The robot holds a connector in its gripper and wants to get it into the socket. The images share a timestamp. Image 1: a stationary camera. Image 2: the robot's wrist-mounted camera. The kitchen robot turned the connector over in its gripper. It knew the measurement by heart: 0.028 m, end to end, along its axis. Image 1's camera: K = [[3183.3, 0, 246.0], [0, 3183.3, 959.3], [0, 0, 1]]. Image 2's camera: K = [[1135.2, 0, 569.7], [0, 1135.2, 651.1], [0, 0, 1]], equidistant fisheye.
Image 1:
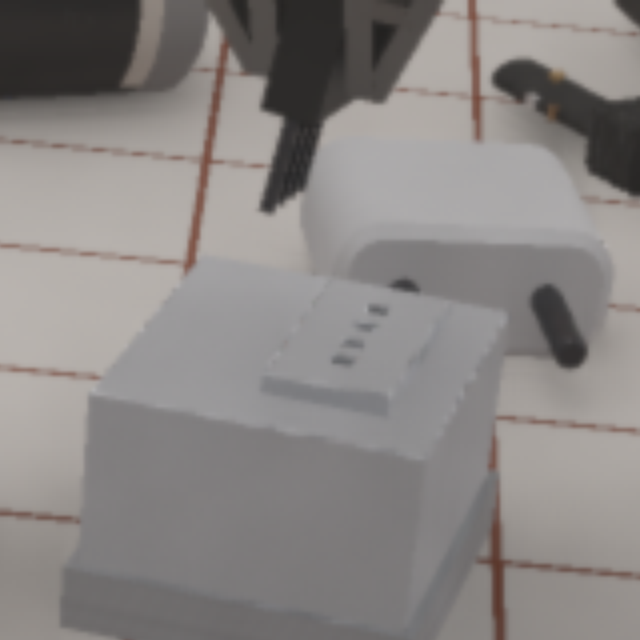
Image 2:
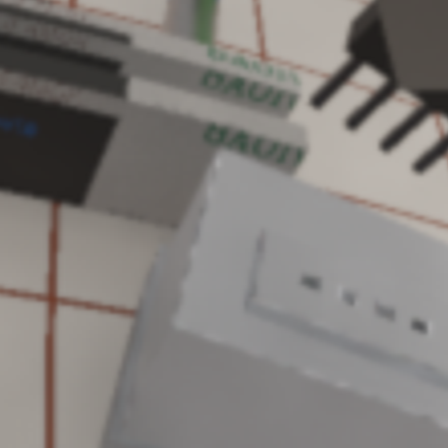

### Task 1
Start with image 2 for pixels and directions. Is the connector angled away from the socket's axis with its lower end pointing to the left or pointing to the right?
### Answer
left
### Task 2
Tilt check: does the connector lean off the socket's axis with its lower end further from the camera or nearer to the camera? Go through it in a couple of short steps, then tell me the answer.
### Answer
If it were straight, the connector would be seen about 61° from end-on
It's seen about 56° from end-on
Its tail end leans 61 - 56 = 5° nearer to the camera, so its lower end points further from the camera
=> further
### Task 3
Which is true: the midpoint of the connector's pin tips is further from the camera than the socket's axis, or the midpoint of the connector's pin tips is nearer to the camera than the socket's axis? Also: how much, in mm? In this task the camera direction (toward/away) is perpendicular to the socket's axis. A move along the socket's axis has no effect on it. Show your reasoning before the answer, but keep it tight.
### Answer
Image 2: lower end at (366, 137), socket at (367, 303)
Image 1: lower end at (282, 200), socket at (359, 334)
Let g be the gap along the axis, d the offset away from image 2's camera, and s the offset to the right in image 2
s ≈ -11.2 mm
In image 2 it looks 16.3 mm out along the axis: 0.81 g + 0.59 d + 0.03 s = 16.3
In image 1 it looks -9.6 mm across the axis (right is positive): -0.89 d + 0.46 s = -9.6
Solving: g = 16.9 mm, d = 5.0 mm
=> 5.0 mm further
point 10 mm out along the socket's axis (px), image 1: (369, 246)
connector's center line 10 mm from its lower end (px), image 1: (308, 106)
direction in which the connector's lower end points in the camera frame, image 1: [-0.27, 0.87, 0.42]
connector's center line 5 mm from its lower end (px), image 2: (393, 112)
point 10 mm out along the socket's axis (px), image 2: (405, 247)
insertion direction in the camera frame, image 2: [-0.57, 0.47, 0.68]
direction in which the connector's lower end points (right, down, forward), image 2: [-0.71, 0.30, 0.64]
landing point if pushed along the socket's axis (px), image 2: (303, 237)
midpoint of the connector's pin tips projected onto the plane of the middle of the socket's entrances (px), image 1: (267, 352)
